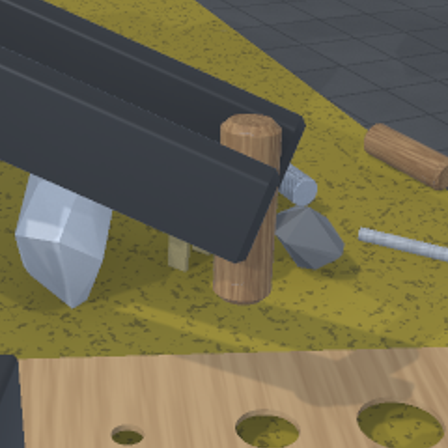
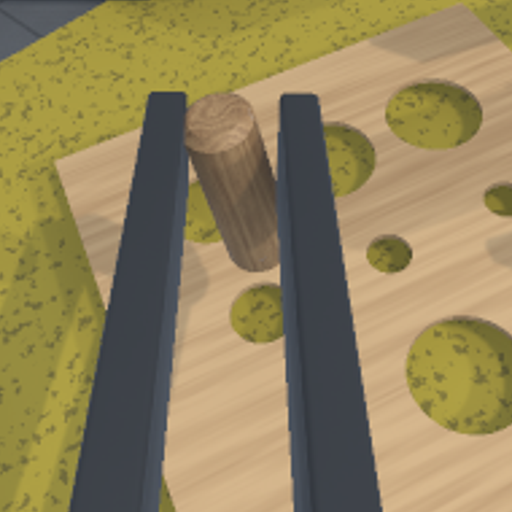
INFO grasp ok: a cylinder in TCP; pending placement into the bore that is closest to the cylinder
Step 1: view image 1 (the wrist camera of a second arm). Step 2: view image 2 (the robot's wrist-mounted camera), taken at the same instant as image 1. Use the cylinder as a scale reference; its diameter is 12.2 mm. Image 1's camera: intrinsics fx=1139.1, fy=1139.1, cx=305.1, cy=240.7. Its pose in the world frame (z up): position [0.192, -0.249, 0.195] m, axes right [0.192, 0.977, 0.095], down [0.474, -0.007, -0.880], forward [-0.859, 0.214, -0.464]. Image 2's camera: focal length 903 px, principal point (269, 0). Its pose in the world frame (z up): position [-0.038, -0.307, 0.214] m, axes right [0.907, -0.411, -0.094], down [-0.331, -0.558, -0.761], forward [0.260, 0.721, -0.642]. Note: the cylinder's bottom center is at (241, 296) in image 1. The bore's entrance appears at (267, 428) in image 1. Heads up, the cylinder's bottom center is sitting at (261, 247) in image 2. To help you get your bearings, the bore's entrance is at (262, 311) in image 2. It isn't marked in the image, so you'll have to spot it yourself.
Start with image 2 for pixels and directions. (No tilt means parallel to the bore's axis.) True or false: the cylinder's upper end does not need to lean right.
false
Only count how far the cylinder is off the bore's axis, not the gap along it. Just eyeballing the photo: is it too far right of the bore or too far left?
It's too far right.
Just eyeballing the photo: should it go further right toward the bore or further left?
It should go further left.
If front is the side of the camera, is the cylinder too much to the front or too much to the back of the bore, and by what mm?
Too much to the front, 8.2 mm.
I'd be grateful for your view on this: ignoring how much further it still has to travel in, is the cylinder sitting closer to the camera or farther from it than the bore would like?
closer
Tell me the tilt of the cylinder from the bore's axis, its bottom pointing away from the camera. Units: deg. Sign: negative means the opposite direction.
1.6
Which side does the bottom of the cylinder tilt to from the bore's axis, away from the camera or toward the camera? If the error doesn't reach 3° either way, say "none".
none
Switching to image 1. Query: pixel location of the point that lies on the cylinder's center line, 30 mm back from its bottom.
(249, 160)
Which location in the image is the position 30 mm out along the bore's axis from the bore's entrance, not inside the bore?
(279, 315)
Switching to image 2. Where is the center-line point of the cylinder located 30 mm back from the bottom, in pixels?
(226, 148)
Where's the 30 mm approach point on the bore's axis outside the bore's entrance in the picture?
(247, 229)
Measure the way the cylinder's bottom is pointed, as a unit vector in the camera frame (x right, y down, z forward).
[0.19, 0.72, 0.67]
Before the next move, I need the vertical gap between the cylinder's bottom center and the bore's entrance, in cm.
3.50 cm
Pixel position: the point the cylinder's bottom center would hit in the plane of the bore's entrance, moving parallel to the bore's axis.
(278, 344)
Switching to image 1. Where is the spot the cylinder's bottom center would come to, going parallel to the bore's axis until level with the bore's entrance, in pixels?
(230, 429)
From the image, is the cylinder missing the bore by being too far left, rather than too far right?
Yes
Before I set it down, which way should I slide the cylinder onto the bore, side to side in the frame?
Right
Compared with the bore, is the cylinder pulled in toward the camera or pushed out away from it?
Pulled in
